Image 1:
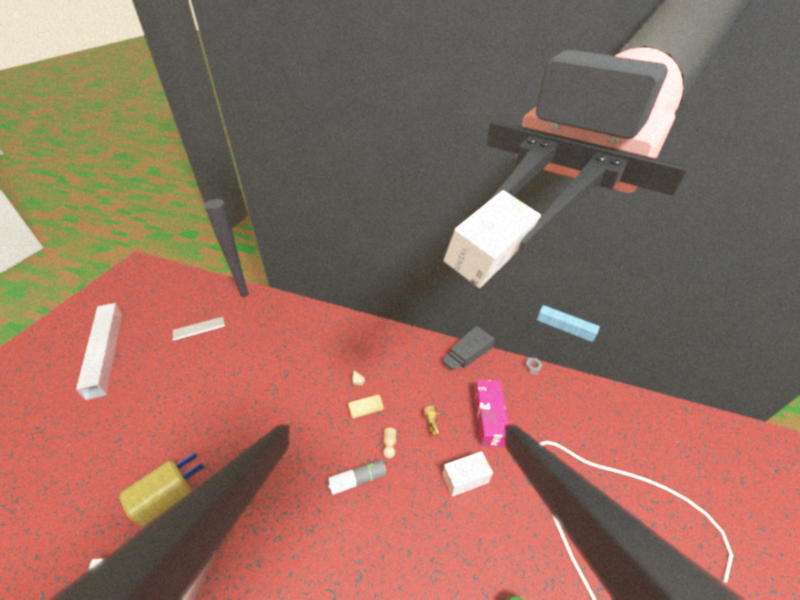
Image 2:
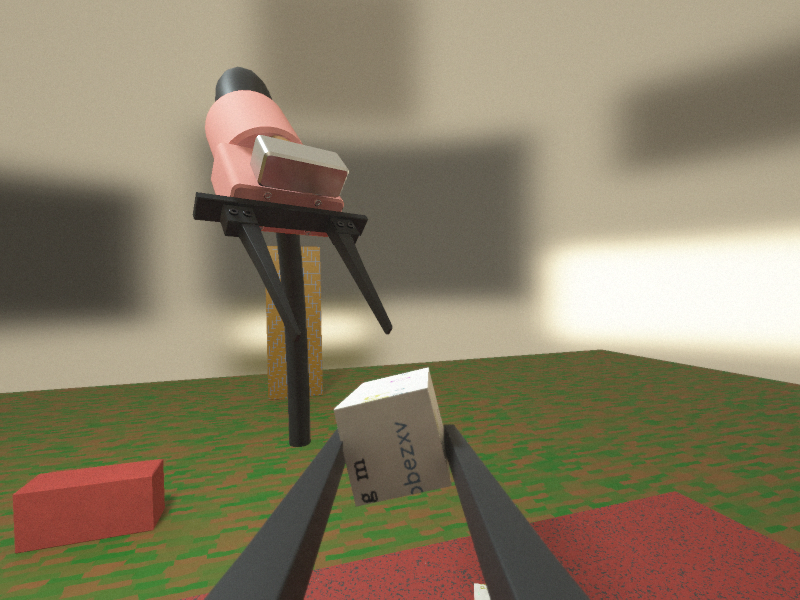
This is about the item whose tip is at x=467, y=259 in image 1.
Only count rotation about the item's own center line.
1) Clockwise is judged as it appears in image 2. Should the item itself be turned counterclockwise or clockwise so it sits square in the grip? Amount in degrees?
Clockwise, 14°
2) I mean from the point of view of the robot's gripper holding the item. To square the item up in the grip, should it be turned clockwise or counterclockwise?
Clockwise
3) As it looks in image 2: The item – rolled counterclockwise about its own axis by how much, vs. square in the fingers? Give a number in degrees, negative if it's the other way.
14
